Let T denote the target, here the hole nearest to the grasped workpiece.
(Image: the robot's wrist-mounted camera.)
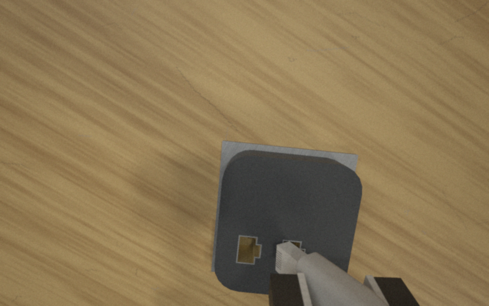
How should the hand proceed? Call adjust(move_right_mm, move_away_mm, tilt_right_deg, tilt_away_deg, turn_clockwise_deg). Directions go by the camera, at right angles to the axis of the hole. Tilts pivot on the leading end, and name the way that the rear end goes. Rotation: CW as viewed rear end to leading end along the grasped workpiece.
adjust(3.5, 2.2, -28, -10, 4)
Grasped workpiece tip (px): (282, 255)
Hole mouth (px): (290, 254)
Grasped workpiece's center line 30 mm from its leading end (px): (337, 302)
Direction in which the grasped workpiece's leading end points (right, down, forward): [-0.48, -0.17, 0.86]
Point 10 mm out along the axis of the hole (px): (294, 268)
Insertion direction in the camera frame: [0.01, -0.17, 0.99]
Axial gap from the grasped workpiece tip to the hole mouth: 2.8 mm
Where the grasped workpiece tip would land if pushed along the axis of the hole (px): (281, 251)
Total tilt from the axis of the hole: 30 deg
